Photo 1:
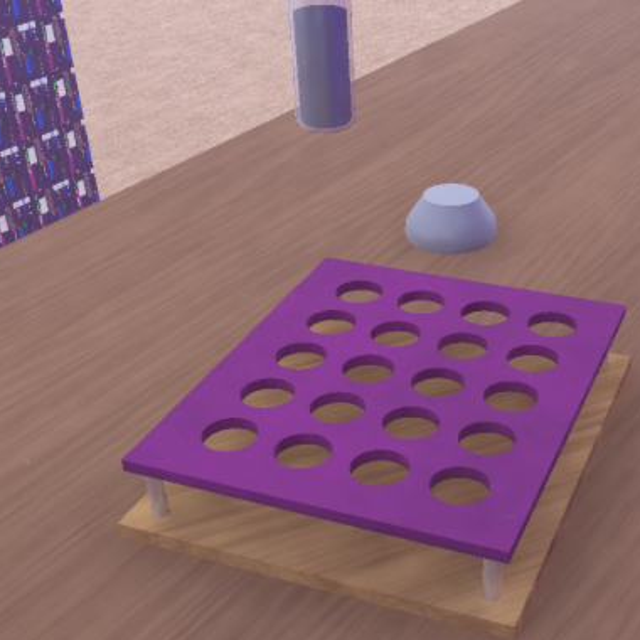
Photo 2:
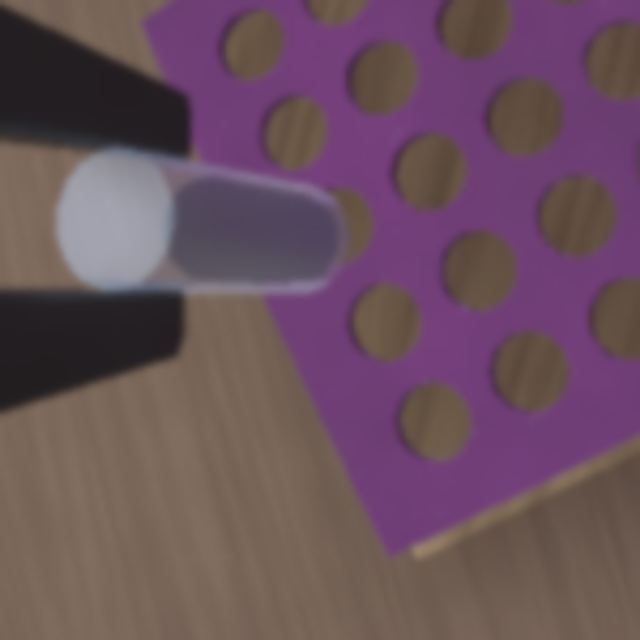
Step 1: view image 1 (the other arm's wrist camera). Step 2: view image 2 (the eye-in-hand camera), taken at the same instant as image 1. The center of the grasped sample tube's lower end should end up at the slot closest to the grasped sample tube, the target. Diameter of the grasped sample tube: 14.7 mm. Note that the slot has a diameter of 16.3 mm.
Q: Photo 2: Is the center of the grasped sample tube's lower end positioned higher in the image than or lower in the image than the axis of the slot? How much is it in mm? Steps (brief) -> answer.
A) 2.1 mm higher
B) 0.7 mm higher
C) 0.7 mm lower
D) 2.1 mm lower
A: Tip at [302, 239], slot at [477, 270]
Gap along the axis ≈ 82.5 mm
Pushed straight in, it lands at [480, 260]
Its miss has a component of 10.3 px toward the top of the picture
Scale that way ≈ 5.02 px/mm
Offset = 10.3 / 5.02 = 2.1 mm
So: A
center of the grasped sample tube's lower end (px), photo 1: [326, 124]
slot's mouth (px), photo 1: [337, 407]
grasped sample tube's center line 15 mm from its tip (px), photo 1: [322, 61]
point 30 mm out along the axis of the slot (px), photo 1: [331, 315]
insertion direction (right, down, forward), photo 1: [0.02, 0.81, 0.59]
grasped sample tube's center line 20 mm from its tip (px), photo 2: [233, 231]
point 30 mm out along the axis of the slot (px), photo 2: [427, 265]
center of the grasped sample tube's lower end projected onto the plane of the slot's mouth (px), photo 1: [344, 405]
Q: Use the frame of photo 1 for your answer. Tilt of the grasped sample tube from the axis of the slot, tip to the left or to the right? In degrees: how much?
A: 0 degrees
